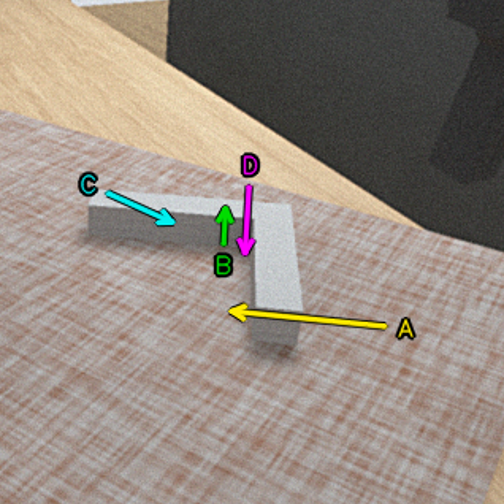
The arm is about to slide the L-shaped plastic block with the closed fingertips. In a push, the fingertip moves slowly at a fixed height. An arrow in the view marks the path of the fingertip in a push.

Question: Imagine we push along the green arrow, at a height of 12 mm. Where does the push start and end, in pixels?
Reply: From [223, 243] to [225, 208]

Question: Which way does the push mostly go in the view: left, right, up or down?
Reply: up

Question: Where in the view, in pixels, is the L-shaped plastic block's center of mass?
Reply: [222, 242]

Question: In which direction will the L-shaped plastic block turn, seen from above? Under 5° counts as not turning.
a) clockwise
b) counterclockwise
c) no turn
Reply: c
